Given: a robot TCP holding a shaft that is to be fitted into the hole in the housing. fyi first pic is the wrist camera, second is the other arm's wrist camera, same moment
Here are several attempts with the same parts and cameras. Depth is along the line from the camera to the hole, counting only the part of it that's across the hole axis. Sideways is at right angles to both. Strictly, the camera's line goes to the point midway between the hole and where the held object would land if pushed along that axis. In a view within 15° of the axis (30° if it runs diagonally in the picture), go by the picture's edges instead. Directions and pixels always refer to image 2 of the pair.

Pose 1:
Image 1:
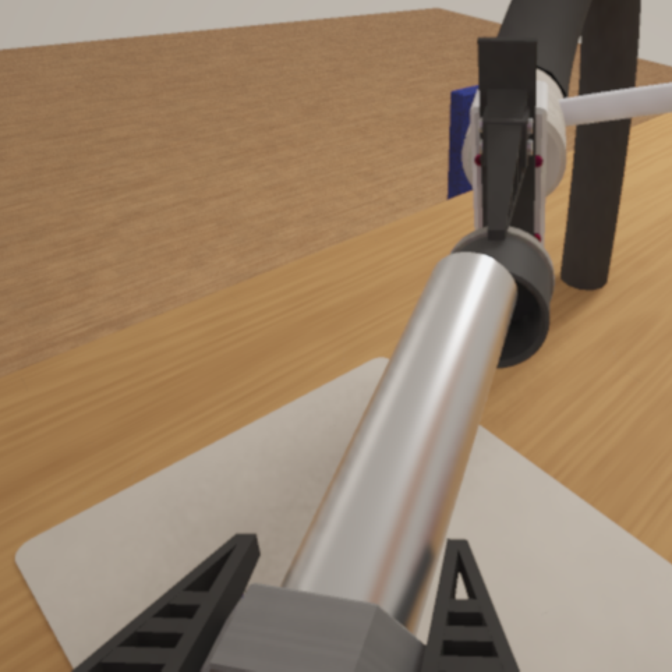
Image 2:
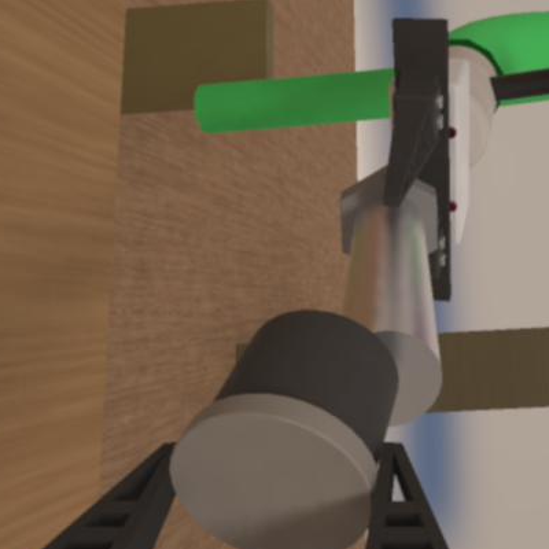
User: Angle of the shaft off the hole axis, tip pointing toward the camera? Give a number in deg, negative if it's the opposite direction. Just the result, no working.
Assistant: 12
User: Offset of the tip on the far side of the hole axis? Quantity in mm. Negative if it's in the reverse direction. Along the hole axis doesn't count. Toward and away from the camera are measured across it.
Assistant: 0
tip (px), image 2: (386,380)
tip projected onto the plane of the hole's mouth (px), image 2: (382,395)

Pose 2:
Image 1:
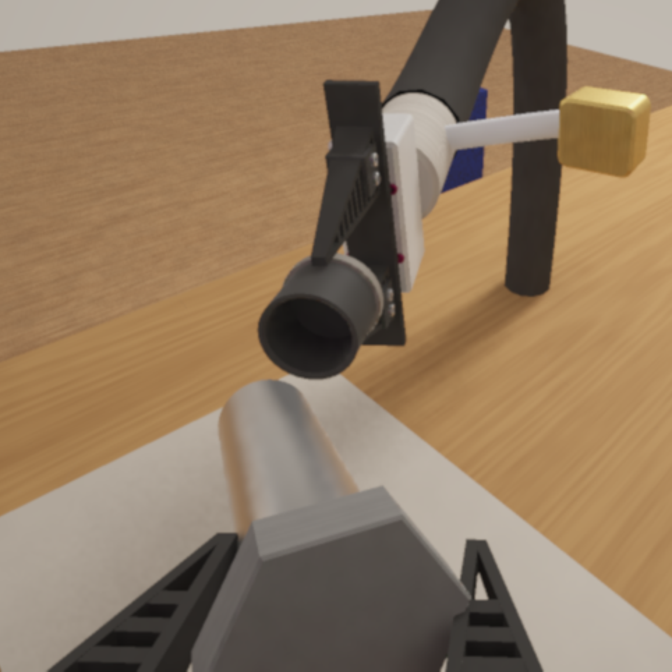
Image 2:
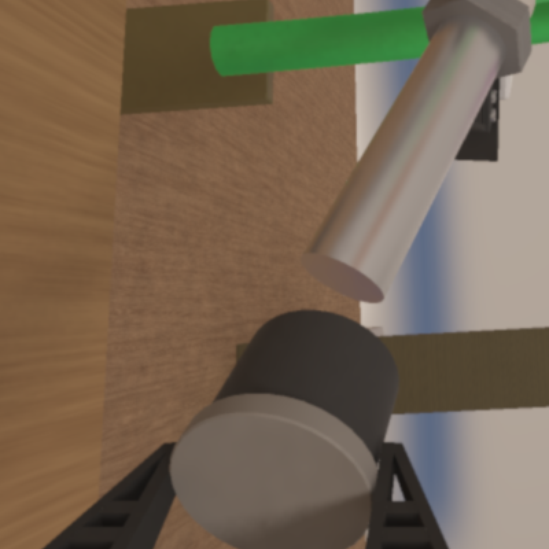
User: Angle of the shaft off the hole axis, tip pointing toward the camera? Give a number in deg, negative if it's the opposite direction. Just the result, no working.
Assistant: -34
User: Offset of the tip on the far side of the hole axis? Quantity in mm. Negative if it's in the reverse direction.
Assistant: 3
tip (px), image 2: (342,279)
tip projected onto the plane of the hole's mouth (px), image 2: (295,374)
